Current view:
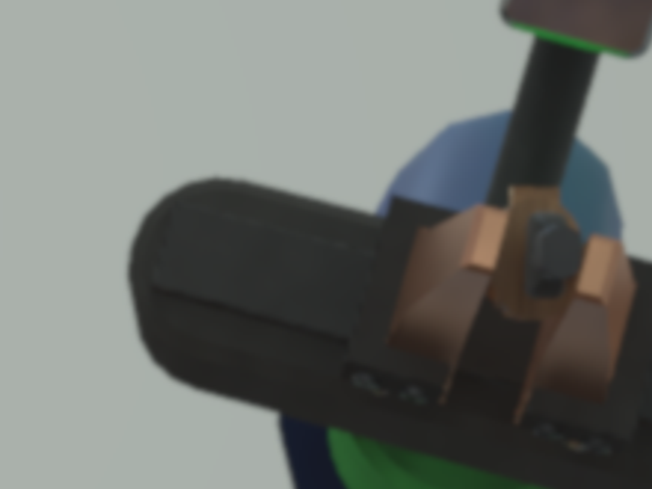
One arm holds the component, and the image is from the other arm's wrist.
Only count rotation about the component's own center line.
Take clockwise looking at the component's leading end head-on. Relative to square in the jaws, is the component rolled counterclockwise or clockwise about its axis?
Counterclockwise
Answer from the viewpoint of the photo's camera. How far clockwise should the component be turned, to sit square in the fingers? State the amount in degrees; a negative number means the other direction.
+12
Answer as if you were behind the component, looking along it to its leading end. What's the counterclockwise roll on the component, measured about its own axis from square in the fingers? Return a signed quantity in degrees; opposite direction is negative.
-12
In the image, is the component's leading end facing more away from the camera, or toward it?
Toward
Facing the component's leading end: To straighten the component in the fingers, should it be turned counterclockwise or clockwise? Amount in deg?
12 deg clockwise
